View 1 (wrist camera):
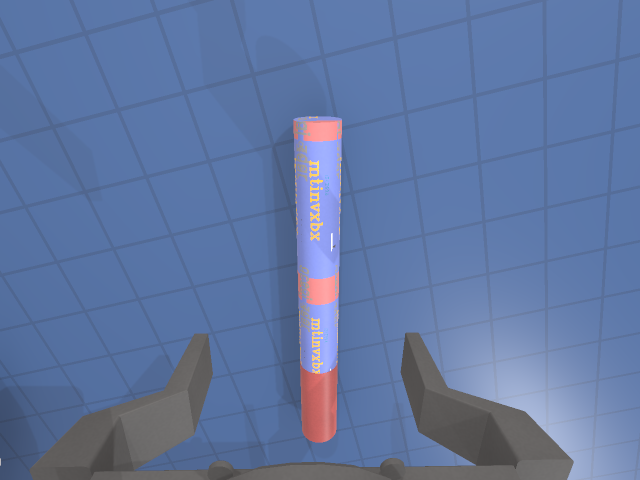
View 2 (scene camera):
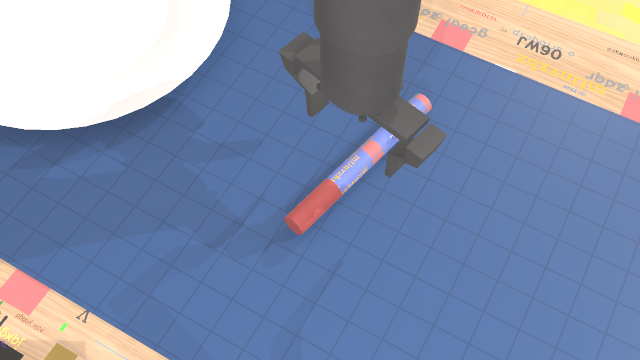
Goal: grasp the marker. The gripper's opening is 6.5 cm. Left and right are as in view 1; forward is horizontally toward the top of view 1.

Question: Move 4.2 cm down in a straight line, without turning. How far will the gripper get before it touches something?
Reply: About 3.6 cm
